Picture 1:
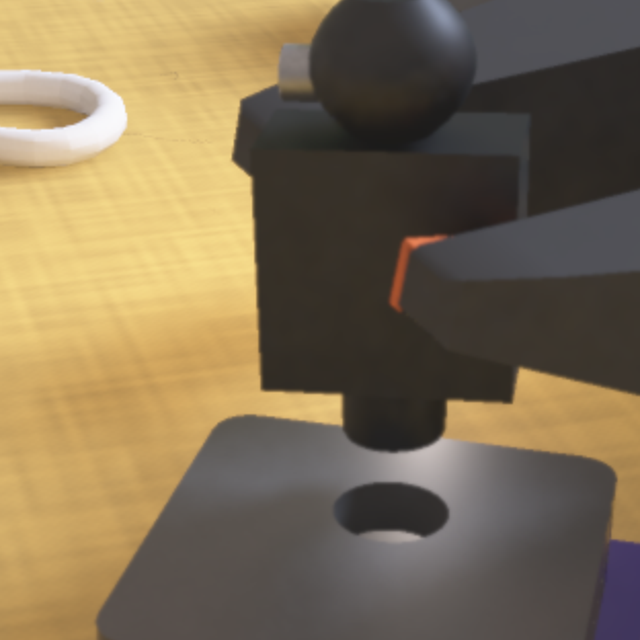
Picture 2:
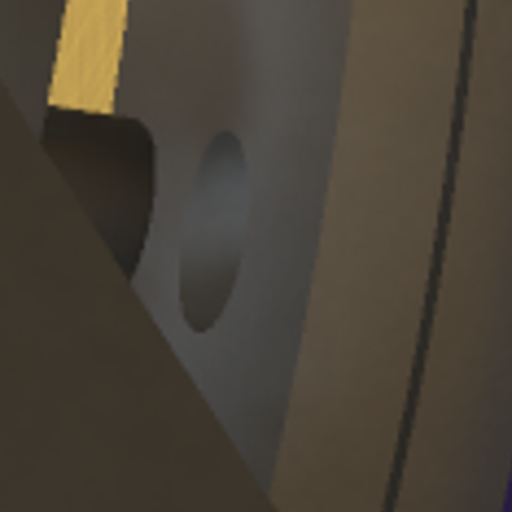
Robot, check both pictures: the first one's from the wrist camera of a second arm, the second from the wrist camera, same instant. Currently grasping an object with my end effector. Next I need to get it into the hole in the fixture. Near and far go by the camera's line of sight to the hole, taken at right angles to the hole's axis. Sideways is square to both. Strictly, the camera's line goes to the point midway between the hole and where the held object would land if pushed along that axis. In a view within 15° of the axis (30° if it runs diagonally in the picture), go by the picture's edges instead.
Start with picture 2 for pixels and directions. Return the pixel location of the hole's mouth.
[211, 231]
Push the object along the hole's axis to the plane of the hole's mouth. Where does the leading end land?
[240, 225]
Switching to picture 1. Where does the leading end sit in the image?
[394, 430]
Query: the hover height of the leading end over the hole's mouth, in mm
6.8
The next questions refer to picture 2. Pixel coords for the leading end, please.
[122, 215]
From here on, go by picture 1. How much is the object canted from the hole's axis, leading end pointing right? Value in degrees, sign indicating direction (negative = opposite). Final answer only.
2
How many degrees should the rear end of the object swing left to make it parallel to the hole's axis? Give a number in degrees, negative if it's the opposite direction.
-2
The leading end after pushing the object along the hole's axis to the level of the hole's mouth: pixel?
[392, 486]
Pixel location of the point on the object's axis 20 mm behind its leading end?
[393, 248]
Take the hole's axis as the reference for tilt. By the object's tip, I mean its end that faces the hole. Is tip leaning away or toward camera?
toward
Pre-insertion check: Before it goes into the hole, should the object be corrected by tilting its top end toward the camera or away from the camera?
Its top end should be tilted 2° toward the camera.
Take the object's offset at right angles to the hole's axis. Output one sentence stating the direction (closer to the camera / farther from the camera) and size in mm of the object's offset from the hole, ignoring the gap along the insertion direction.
The object is 5.0 mm farther from the camera.
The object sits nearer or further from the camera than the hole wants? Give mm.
Further, 5.0 mm.
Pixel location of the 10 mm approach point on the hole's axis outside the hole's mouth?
[394, 426]
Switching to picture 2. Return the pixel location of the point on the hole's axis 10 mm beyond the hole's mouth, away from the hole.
[45, 215]
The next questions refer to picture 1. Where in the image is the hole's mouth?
[391, 511]
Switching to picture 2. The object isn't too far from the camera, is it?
No, it isn't.
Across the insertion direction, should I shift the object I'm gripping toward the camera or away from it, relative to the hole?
I should shift it away from the camera.
